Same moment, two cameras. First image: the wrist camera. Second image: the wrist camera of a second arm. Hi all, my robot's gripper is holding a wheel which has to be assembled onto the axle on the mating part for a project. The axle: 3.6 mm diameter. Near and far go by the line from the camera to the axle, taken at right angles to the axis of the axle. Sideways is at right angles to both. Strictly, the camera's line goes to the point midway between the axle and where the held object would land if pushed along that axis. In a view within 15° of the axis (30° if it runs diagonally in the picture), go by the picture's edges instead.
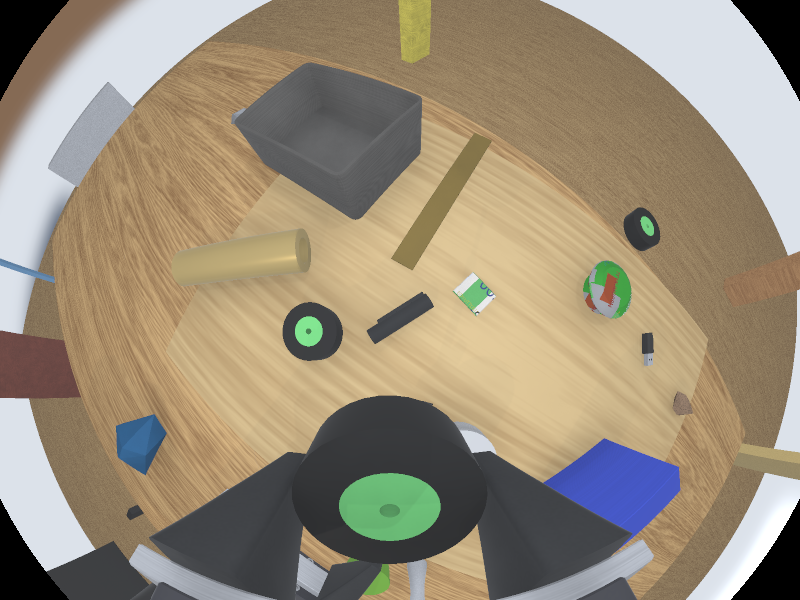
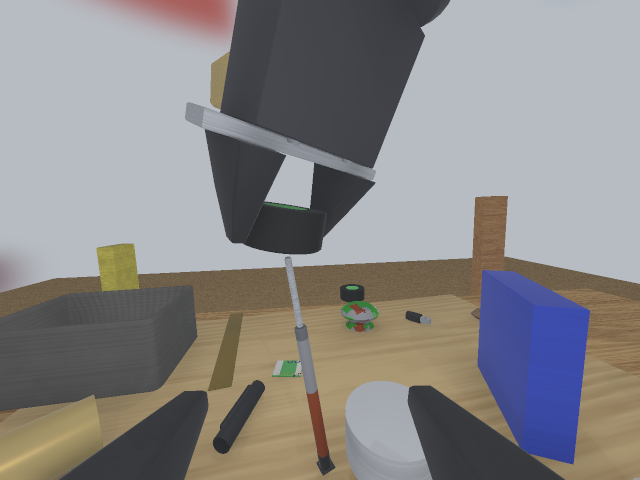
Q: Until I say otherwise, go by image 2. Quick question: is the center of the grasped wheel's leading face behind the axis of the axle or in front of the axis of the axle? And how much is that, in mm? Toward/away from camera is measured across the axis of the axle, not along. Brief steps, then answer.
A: Image 2: leading end at (280, 243), axle at (287, 257)
Image 1: leading end at (389, 464), axle at (387, 475)
Let g be the gap along the axis, d the offset away from image 2's camera, and s the offset to the right in image 2
s ≈ -2.1 mm
In image 2 it looks 8.1 mm out along the axis: 0.97 g + 0.23 d = 8.1
In image 1 it looks -2.9 mm out along the axis: 0.45 g - 0.88 d + 0.13 s = -2.9
Solving: g = 6.8 mm, d = 6.5 mm
=> behind, 6.5 mm
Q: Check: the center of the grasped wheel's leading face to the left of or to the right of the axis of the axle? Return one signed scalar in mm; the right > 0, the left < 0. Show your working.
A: Leading end at (280, 243), axle at (287, 257)
Gap along the axis ≈ 6.8 mm
Pushed straight on, it lands at (283, 255)
Its miss has a component of 4.0 px to the left
Scale that way ≈ 1.91 px/mm
Offset = 4.0 / 1.91 = 2.1 mm
=> -2.1
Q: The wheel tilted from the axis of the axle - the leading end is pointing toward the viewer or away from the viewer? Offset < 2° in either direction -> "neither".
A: away
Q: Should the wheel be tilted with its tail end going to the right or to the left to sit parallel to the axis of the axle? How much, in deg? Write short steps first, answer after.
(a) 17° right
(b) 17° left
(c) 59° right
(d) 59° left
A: Leading end at (280, 243)
10 mm back along its center line: (283, 224)
If it were straight, that would be at (277, 224)
The difference has a component of 5.7 px to the right
At about 1.91 px/mm, that's 5.7 / 1.91 = 3.0 mm
Its tail end leans asin(3.0 / 10) = 17° that way, so its leading end points to the left
=> b
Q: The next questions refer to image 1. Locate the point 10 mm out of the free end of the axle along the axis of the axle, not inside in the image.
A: (379, 488)
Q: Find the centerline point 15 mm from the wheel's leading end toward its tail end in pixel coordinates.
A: (389, 497)
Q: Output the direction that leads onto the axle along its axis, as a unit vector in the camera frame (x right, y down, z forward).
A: [0.18, 0.21, 0.96]
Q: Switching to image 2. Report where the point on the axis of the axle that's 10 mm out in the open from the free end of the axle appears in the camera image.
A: (284, 238)
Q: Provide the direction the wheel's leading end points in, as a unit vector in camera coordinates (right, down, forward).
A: [-0.16, 0.97, 0.18]
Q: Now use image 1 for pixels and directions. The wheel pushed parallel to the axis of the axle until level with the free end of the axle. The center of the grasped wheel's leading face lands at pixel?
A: (393, 457)
